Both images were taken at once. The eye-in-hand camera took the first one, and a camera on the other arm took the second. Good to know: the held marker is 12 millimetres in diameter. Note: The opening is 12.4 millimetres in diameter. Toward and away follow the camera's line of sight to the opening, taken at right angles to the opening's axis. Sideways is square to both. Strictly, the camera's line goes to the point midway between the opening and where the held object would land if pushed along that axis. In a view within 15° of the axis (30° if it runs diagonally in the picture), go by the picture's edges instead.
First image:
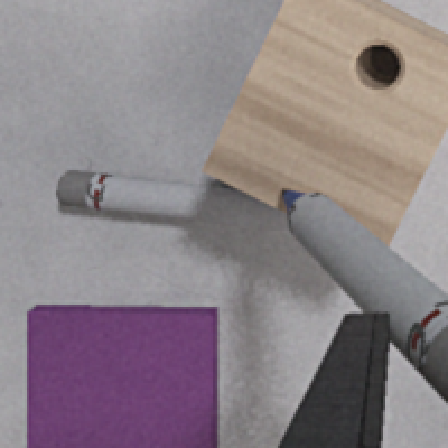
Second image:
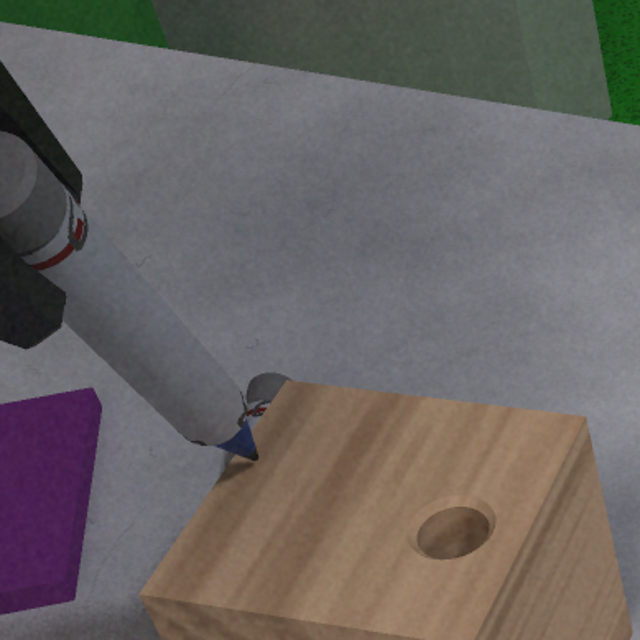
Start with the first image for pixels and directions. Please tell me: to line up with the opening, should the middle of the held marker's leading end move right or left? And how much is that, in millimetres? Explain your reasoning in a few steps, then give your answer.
Leading end at (283, 190), opening at (377, 67)
Gap along the axis ≈ 2.1 mm
Pushed straight in, it lands at (285, 188)
Its miss has a component of 92.1 px left
Scale that way ≈ 3.68 px/mm
Offset = 92.1 / 3.68 = 25.0 mm
Answer: 25.0 mm right

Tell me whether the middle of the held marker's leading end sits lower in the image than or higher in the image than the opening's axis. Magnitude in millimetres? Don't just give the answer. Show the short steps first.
Leading end at (283, 190), opening at (377, 67)
Gap along the axis ≈ 2.1 mm
Pushed straight in, it lands at (285, 188)
Its miss has a component of 121.5 px down in the image
Scale that way ≈ 3.68 px/mm
Offset = 121.5 / 3.68 = 33.0 mm
Answer: 33.0 mm lower

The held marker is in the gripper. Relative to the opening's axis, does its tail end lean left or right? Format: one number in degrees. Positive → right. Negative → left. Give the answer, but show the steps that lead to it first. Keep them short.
Leading end at (283, 190)
50 mm back along its center line: (349, 252)
If it were straight, that would be at (226, 255)
The difference has a component of 116.0 px right
At about 4.84 px/mm, that's 116.0 / 4.84 = 24.0 mm
Its tail end leans asin(24.0 / 50) = 29° that way, so its leading end points left
Answer: +29

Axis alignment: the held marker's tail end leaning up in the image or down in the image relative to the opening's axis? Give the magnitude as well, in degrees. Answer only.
2° down
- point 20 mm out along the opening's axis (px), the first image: (368, 75)
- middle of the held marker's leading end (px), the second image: (255, 458)
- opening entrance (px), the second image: (451, 526)
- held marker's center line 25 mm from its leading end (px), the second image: (210, 410)
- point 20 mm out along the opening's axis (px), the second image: (424, 440)
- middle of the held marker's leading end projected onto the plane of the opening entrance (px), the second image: (258, 466)

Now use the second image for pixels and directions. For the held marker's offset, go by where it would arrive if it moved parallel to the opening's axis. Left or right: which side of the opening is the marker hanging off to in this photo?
left

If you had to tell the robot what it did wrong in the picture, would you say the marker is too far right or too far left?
I'd say it's too far left.
